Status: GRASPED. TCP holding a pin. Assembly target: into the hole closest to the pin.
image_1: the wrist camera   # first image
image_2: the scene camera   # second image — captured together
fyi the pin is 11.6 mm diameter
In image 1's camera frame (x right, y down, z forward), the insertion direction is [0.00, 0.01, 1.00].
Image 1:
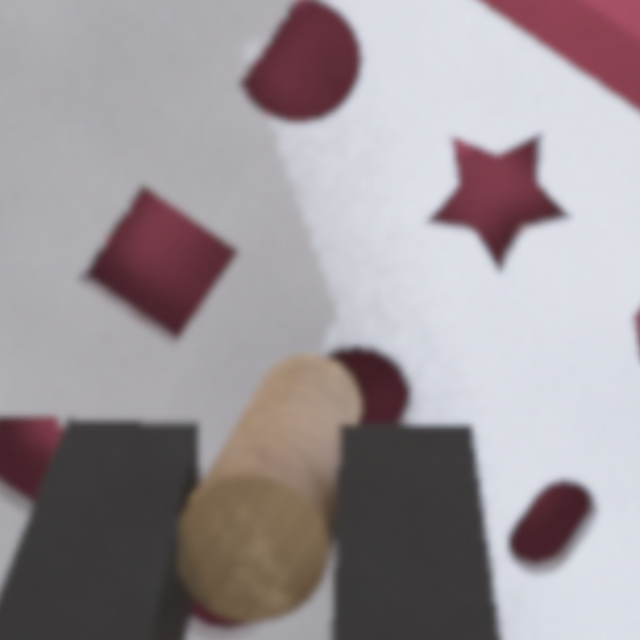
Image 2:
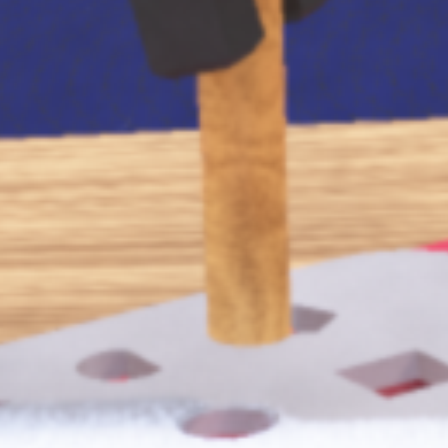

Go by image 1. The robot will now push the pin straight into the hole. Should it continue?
No. Move the pin 5 mm right and 2 mm down in the image. Then push it straight in.
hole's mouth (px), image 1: x=357, y=400
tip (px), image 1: x=307, y=405
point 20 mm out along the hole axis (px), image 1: x=356, y=439
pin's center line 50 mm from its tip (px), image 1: x=264, y=517
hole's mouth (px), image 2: x=227, y=420
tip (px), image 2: x=249, y=332
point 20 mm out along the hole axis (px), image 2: x=216, y=281
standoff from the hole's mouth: 11 mm
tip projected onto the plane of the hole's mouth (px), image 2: x=255, y=408
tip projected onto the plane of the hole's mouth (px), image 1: x=310, y=385
